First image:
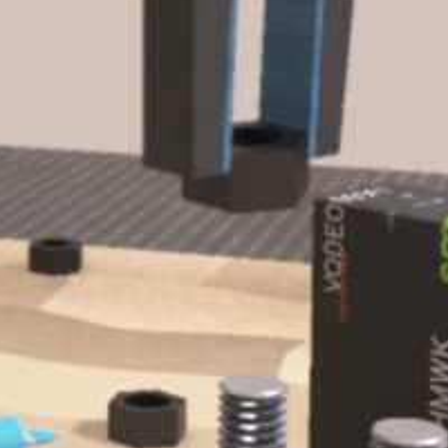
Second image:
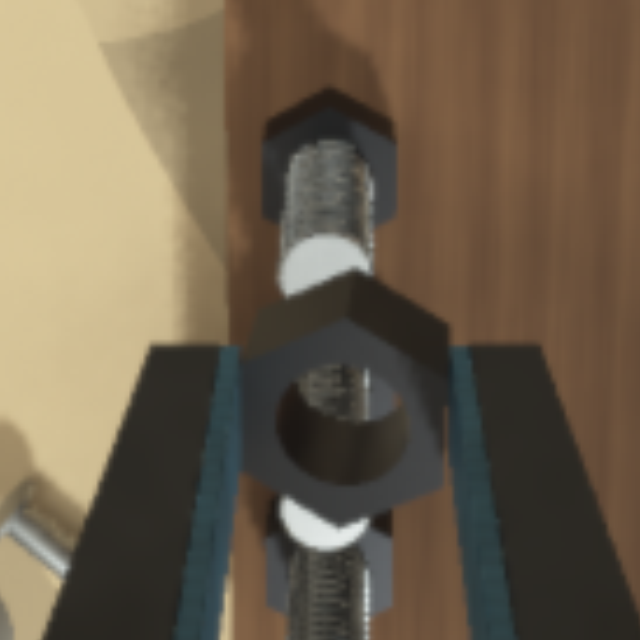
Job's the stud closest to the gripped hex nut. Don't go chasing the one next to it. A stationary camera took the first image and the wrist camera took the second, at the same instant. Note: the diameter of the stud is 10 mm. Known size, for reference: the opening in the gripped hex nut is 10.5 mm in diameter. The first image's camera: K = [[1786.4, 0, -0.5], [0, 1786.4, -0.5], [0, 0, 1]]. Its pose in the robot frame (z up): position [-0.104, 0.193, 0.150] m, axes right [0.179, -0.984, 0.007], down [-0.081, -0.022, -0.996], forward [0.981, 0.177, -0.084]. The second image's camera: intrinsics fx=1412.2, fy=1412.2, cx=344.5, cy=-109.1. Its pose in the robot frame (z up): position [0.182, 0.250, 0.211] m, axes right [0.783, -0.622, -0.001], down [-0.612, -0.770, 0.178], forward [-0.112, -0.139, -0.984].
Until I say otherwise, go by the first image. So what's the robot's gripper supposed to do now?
Swing the gripped hex nut's rear end 6° farther from the camera, pivoting on its leading end. Move the gripped hex nut 1.5 mm right and 4.7 mm closer to the camera. Then slide it straight on.
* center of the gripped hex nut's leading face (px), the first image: (246,195)
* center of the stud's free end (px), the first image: (253,382)
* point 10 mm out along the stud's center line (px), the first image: (255,312)
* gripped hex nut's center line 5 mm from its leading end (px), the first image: (245,160)
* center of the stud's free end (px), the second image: (325,277)
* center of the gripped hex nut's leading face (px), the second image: (352,365)
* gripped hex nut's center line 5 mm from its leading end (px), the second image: (346,400)
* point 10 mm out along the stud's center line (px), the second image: (324,324)
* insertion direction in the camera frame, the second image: [0.00, -0.18, 0.98]
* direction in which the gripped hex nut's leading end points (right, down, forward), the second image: [0.10, -0.22, 0.97]
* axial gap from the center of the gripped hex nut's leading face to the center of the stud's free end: 25.4 mm
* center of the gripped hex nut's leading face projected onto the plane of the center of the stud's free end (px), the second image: (351,237)
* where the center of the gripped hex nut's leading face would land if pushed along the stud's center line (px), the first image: (242,372)
